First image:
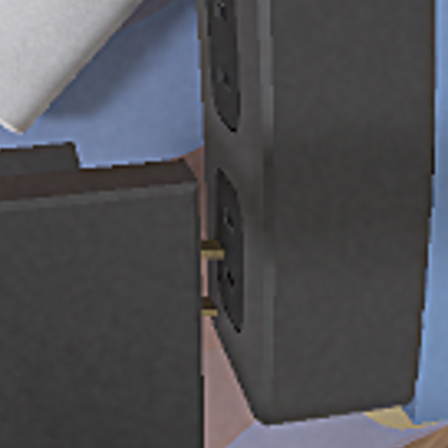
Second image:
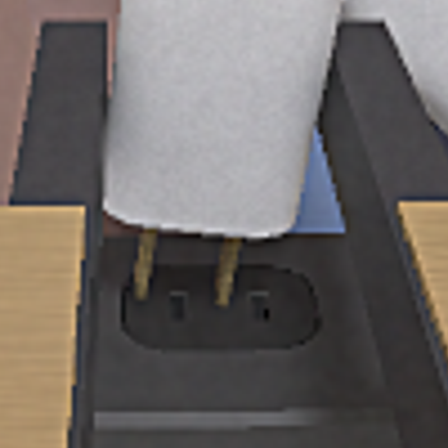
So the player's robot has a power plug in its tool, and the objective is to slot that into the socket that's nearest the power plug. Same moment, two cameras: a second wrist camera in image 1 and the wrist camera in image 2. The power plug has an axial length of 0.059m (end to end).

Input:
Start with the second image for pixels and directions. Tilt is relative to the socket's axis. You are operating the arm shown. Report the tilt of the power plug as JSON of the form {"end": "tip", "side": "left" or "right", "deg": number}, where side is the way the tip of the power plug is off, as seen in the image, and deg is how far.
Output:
{"end": "tip", "side": "left", "deg": 8}

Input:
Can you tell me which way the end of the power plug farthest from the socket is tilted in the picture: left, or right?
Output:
Right

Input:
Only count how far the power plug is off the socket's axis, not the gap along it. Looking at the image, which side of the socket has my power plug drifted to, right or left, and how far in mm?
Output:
Left, 6.2 mm

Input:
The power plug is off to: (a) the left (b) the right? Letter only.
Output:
a

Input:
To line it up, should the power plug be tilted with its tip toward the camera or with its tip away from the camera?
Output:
Tilt it 3° with its tip toward the camera.

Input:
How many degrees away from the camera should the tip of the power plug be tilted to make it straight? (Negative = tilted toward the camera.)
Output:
-3°
